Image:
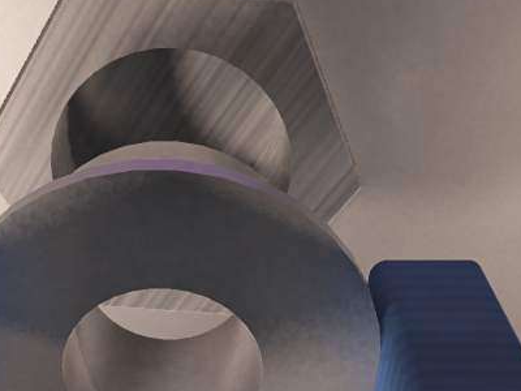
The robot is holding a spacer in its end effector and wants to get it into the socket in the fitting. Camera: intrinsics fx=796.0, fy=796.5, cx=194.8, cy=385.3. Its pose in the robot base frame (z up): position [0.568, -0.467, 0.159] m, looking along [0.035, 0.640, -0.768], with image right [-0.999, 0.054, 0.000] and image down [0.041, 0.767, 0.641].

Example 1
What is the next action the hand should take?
It's lined up and straight, so guide it straight in.

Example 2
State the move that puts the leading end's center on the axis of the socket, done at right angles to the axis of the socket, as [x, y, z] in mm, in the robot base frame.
[0.2, 0.2, 0.0]

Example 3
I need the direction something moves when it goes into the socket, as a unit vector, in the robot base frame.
[0.00, 0.00, -1.00]

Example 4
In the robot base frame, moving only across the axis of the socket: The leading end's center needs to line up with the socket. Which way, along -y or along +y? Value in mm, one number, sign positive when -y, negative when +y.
0

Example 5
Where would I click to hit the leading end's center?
(167, 271)

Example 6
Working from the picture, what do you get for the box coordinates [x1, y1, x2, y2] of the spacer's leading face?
[32, 141, 302, 375]

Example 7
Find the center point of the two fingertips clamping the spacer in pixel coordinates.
(165, 327)

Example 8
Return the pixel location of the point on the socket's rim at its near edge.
(177, 48)

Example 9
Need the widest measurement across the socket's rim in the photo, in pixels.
241 px

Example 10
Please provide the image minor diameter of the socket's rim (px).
225 px

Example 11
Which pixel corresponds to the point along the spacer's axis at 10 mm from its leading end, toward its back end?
(165, 323)

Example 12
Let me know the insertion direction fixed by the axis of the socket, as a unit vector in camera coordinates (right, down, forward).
[0.00, -0.64, 0.77]

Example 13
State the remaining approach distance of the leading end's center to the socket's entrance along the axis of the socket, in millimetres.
26 mm

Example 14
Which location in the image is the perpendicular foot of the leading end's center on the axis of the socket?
(166, 272)

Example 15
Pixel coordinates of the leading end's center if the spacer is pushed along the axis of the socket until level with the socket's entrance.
(172, 171)

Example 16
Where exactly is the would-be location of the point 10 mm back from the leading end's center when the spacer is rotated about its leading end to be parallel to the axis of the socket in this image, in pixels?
(165, 323)

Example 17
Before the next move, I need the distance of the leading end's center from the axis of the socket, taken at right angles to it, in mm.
0 mm
